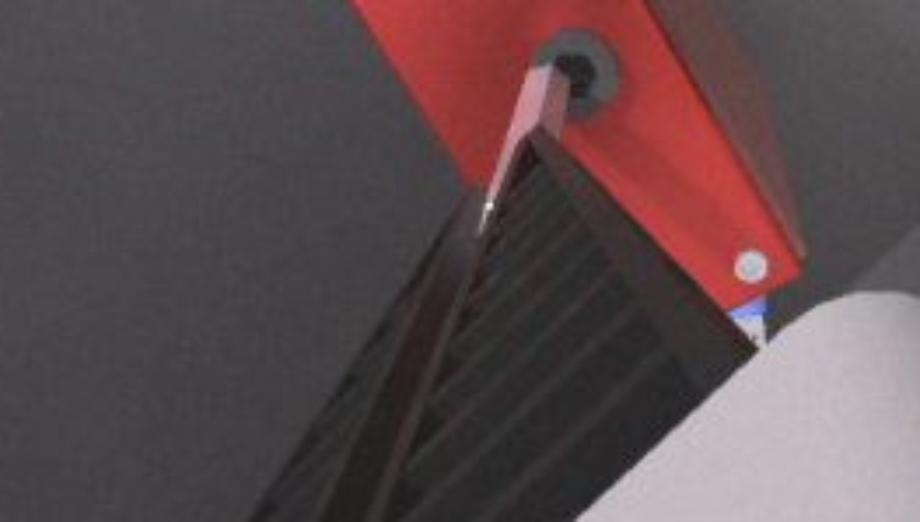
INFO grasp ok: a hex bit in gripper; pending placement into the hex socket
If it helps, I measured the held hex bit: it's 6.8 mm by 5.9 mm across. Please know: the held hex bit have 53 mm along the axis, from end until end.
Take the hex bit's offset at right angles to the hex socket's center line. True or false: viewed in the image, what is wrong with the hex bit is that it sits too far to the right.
False

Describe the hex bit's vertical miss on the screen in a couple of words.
Too far down

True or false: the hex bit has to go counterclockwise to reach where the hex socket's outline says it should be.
False.

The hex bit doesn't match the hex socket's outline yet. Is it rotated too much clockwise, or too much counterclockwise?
It's rotated too much counterclockwise.
